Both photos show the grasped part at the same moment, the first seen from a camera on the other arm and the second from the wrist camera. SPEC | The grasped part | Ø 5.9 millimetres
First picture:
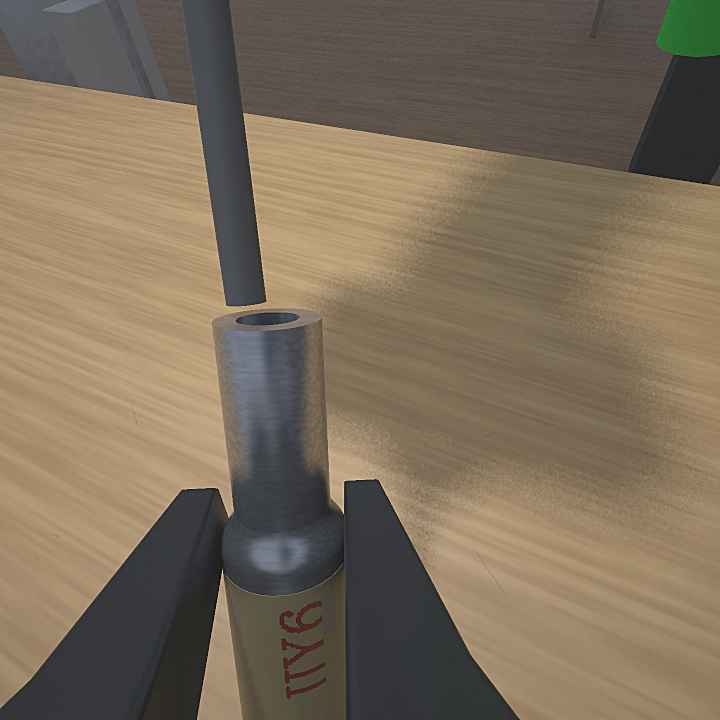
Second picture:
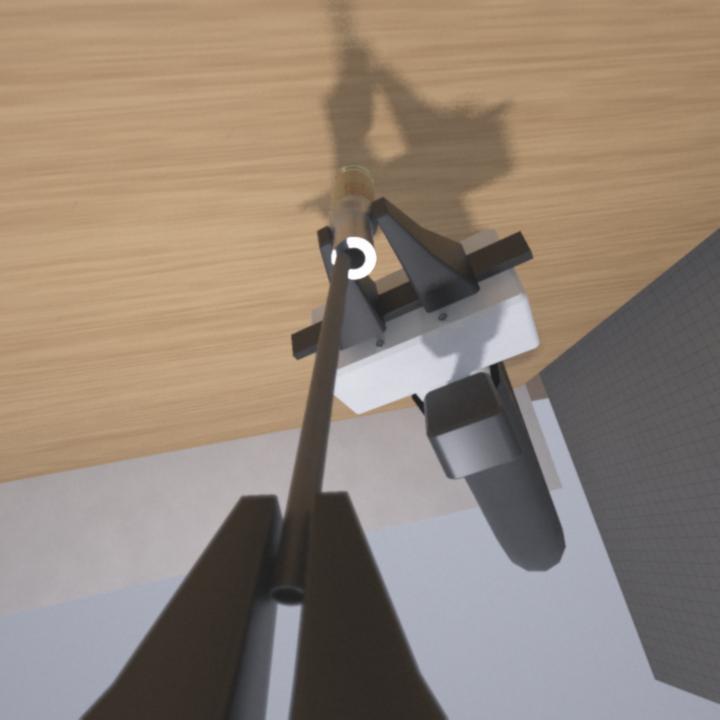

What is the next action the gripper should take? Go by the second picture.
Tilt the grasped part's rear end 3° right, pivoting on its leading end. Shift the grasped part 4.0 mm right. Then guide it straight in.
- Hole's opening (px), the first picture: [267, 318]
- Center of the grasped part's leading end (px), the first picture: [246, 302]
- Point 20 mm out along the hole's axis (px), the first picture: [256, 171]
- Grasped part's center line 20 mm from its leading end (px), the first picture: [226, 158]
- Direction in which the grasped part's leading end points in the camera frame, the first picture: [0.07, 0.96, 0.27]
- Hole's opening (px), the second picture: [353, 258]
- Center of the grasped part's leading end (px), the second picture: [342, 260]
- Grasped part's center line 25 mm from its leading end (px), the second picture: [337, 292]
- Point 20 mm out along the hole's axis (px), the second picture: [354, 283]
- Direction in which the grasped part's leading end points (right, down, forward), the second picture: [0.04, -0.59, 0.81]
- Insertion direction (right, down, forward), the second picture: [-0.01, -0.59, 0.81]
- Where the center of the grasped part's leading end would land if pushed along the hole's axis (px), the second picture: [342, 257]
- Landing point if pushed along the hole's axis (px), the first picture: [247, 316]
